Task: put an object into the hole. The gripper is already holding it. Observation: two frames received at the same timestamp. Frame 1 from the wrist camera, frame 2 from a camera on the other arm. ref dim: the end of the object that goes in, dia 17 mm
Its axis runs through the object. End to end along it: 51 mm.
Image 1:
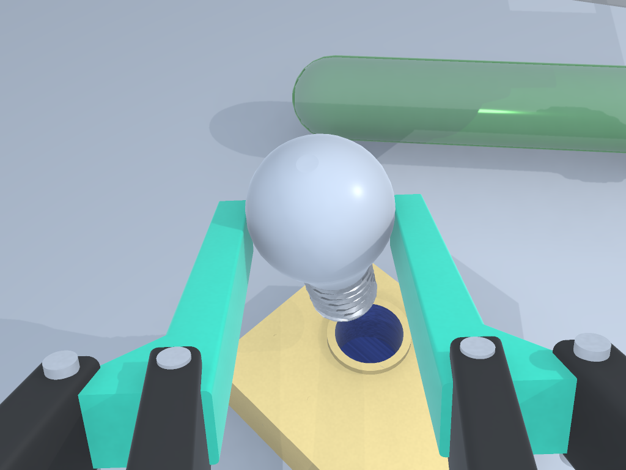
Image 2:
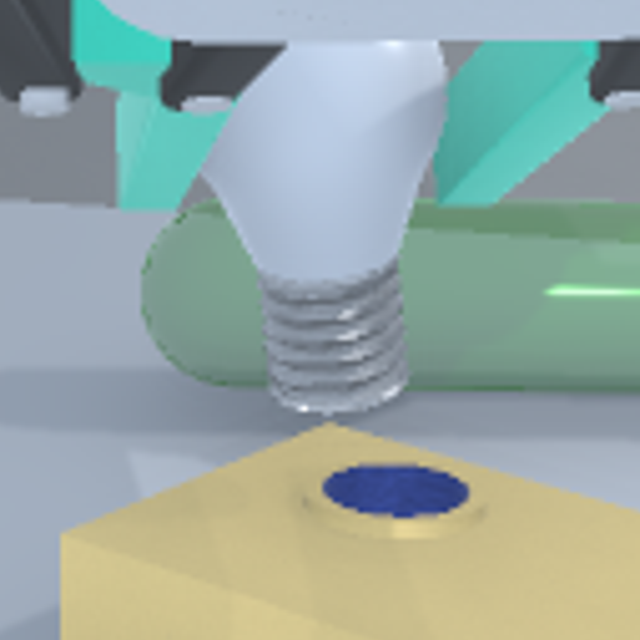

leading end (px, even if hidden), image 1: (343, 292)
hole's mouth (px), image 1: (369, 332)
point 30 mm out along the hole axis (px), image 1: (373, 263)
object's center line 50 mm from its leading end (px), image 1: (308, 167)
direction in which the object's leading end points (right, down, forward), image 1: [0.17, 0.54, 0.83]
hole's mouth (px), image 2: (395, 489)
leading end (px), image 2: (339, 385)
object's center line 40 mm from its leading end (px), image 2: (307, 61)
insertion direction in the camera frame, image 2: [-0.01, 0.95, 0.30]
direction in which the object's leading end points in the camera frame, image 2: [0.12, 0.91, 0.39]
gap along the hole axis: 11 mm
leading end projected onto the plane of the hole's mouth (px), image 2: (336, 476)
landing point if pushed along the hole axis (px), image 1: (343, 316)
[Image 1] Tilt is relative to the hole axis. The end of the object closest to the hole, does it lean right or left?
It leans right.
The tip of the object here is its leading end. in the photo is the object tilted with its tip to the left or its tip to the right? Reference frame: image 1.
right
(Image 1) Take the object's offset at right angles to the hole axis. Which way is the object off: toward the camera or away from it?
Away from the camera, 4 mm.
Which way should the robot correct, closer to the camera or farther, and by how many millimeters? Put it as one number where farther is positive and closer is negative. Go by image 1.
-4 mm
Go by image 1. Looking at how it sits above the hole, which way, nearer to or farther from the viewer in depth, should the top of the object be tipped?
Away from the viewer
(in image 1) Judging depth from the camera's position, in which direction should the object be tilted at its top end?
Away from the camera's position
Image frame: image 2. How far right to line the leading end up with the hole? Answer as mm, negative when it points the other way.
7
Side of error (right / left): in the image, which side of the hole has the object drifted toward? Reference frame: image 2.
Left
